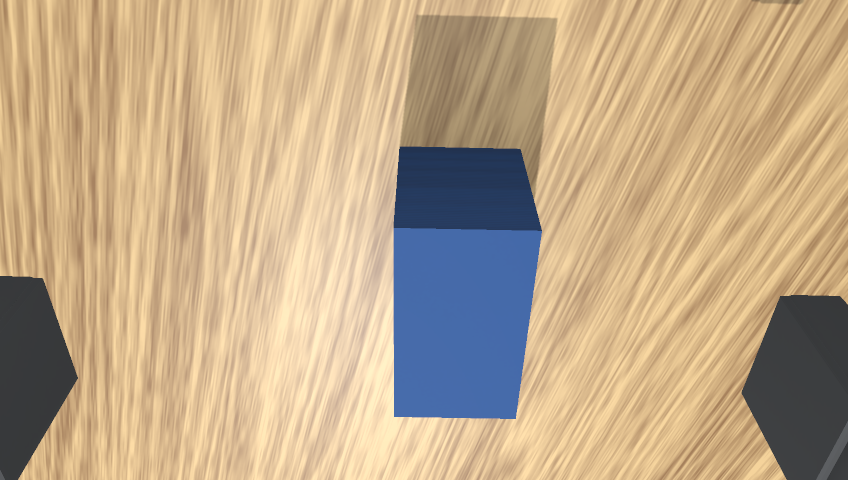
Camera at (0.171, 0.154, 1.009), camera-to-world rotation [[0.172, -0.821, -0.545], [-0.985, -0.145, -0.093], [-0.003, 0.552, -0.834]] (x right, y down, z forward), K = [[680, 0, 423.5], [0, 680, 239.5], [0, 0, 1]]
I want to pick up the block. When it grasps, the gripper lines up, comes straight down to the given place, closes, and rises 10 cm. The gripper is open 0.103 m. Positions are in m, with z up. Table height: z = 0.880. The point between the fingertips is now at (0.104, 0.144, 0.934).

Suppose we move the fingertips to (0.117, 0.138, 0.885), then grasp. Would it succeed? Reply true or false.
true

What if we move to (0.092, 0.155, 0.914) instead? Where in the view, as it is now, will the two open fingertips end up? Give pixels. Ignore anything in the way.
(54, 298) and (627, 311)
